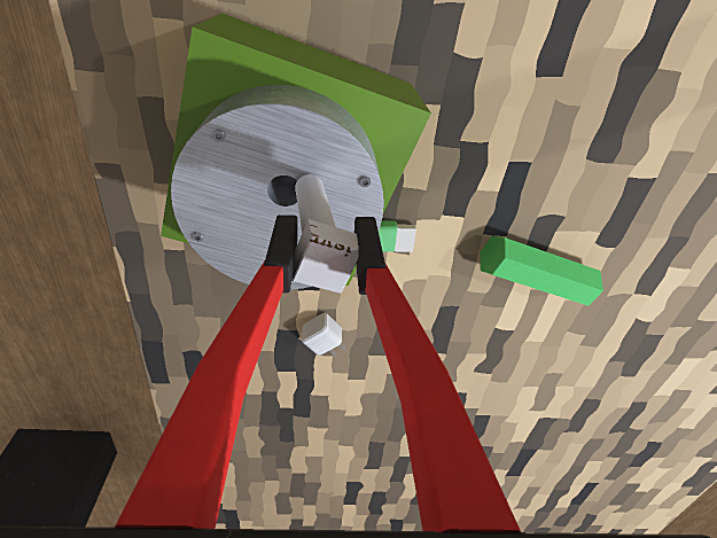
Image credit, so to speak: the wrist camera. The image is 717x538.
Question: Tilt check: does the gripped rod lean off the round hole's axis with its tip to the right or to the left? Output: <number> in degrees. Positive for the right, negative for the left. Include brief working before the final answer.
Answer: Tip at (309, 187)
50 mm back along its center line: (320, 235)
If it were straight, that would be at (304, 242)
The difference has a component of 14.5 px to the right
At about 2.42 px/mm, that's 14.5 / 2.42 = 6.0 mm
Its rear end leans asin(6.0 / 50) = 7° that way, so its tip points to the left
Answer: -7
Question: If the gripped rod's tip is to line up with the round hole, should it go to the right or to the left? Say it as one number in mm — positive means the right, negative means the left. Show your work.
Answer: Tip at (309, 187), round hole at (284, 191)
Gap along the axis ≈ 1.2 mm
Pushed straight in, it lands at (309, 186)
Its miss has a component of 23.8 px to the right
Scale that way ≈ 1.93 px/mm
Offset = 23.8 / 1.93 = 12.3 mm
Answer: -12.3
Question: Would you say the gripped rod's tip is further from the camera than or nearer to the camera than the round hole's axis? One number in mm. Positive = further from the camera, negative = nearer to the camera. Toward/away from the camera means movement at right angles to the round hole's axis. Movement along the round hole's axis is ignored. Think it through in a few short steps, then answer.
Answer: Tip at (309, 187), round hole at (284, 191)
Gap along the axis ≈ 1.2 mm
Pushed straight in, it lands at (309, 186)
Its miss has a component of 8.3 px nearer to the camera
Scale that way ≈ 1.71 px/mm
Offset = 8.3 / 1.71 = 4.9 mm
Answer: -4.9
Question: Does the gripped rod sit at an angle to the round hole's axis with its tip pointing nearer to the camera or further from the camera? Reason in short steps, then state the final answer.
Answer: Tip at (309, 187)
50 mm back along its center line: (320, 235)
If it were straight, that would be at (304, 242)
The difference has a component of 8.1 px nearer to the camera
At about 2.01 px/mm, that's 8.1 / 2.01 = 4.0 mm
Its rear end leans asin(4.0 / 50) = 5° that way, so its tip points further from the camera
Answer: Further
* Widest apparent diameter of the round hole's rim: 35 px
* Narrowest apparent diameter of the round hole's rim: 31 px
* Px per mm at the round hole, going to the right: 1.9
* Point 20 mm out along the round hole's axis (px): (280, 210)
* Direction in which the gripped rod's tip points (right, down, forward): [-0.14, -0.48, 0.86]
